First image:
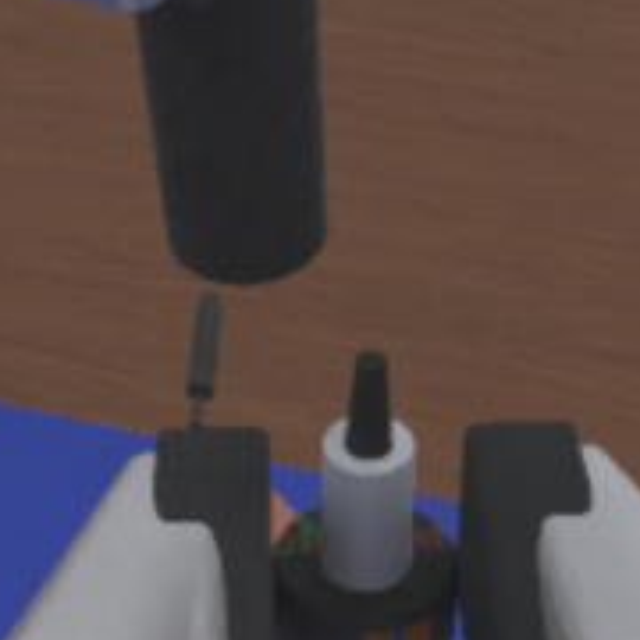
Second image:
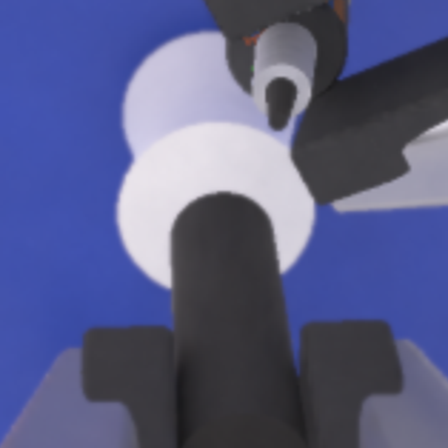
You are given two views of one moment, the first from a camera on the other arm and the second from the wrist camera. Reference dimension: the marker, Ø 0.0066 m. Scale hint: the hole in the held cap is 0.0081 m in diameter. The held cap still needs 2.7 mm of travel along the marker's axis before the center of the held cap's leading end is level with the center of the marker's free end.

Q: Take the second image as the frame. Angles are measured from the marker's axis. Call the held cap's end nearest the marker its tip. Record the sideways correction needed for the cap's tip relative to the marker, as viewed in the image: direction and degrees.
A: Right, 7°
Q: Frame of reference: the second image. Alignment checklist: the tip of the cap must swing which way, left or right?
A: right
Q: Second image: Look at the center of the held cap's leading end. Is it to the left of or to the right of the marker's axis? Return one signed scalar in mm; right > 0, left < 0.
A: -4
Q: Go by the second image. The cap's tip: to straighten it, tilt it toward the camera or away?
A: Toward, by 2°.
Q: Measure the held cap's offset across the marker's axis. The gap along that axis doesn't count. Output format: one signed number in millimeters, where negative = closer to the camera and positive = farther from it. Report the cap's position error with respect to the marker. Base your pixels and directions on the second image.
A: 12
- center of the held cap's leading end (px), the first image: (247, 232)
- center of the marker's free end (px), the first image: (371, 359)
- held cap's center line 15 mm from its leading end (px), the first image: (229, 38)
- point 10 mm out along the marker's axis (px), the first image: (375, 226)
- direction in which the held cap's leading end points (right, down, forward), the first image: [0.05, 0.60, 0.80]
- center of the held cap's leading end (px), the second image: (221, 237)
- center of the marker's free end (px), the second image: (278, 121)
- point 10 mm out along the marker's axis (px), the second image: (272, 168)
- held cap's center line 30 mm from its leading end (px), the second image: (238, 408)
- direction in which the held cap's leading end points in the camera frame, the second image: [0.01, -0.59, 0.81]
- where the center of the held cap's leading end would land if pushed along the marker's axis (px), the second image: (223, 224)
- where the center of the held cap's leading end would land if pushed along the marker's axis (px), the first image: (248, 265)
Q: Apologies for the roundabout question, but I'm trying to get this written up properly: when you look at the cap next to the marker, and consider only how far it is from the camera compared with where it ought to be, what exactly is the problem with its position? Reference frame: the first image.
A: It's too far from the camera
